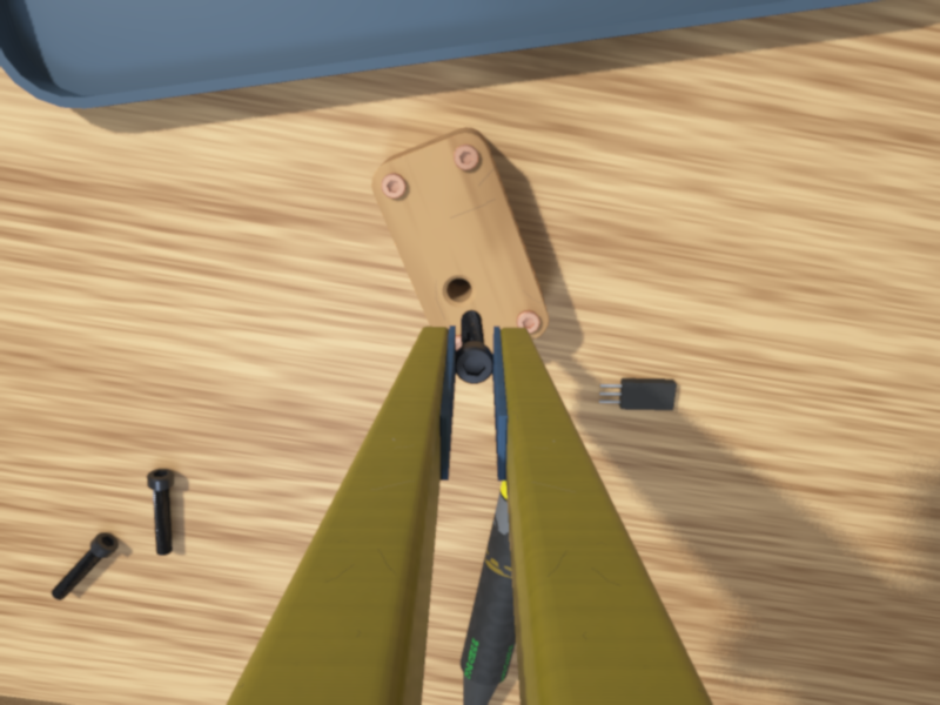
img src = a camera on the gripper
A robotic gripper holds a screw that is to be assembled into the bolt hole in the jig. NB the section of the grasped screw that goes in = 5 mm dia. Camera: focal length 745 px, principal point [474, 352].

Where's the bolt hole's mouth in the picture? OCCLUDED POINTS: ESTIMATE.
[459, 291]
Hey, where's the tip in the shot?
[471, 319]
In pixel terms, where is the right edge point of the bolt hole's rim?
[472, 292]
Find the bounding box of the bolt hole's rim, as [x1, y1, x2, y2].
[446, 278, 472, 303]
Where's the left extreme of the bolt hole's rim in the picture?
[446, 290]
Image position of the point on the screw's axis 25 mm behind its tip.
[473, 360]
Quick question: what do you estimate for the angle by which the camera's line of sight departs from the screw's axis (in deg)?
18°
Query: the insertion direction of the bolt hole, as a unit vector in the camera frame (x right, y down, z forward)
[0.00, -0.36, 0.93]
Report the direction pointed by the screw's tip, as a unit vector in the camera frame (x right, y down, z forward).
[-0.02, -0.36, 0.93]
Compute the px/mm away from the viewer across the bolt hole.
3.8
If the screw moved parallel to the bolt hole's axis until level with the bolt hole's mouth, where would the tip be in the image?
[472, 291]
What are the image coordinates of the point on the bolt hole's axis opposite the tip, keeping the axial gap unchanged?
[457, 319]
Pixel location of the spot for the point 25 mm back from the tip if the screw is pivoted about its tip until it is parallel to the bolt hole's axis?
[470, 360]
